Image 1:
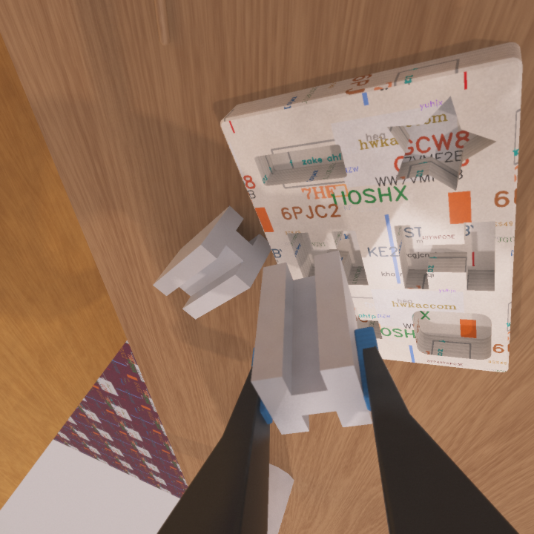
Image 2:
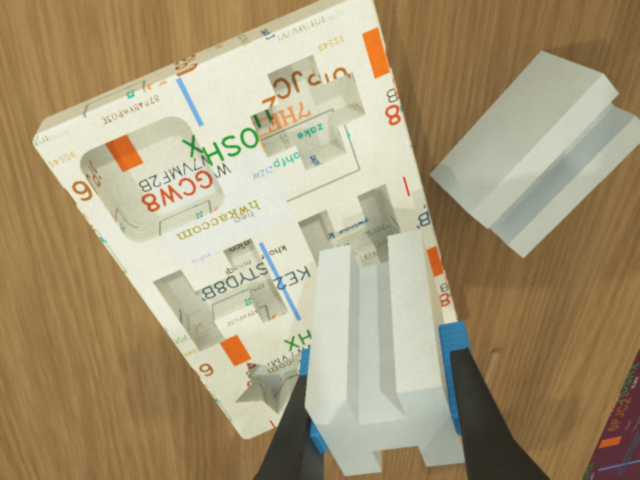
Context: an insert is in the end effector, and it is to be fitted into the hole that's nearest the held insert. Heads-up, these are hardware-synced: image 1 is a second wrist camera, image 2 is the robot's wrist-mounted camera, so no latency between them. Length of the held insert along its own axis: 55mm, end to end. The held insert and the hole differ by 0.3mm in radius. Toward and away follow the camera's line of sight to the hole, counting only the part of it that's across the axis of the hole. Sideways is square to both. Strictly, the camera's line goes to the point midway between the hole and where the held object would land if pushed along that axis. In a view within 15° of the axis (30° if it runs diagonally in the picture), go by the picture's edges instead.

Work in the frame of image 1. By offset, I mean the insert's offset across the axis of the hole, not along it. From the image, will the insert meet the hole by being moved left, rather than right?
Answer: No
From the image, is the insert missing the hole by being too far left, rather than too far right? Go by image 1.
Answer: Yes
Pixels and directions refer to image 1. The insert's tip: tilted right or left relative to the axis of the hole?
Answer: left
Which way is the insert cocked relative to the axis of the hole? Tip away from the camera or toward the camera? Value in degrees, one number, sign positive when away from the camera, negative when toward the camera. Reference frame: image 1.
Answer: 11
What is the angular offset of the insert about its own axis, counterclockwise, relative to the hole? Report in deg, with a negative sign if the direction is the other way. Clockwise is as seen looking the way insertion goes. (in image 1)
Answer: 0
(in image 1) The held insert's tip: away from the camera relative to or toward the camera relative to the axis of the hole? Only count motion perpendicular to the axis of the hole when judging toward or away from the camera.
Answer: toward
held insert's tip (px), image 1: [310, 287]
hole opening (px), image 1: [328, 259]
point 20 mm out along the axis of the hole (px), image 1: [315, 290]
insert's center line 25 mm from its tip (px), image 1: [311, 331]
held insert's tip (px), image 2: [382, 277]
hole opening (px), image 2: [355, 239]
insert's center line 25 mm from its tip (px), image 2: [384, 338]
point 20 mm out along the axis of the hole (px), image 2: [374, 271]
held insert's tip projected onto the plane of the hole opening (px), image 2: [361, 243]
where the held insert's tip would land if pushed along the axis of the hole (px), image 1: [323, 255]
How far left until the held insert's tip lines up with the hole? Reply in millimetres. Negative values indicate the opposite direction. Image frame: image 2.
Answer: 1
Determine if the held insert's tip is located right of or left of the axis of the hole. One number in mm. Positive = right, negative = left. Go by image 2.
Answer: 1
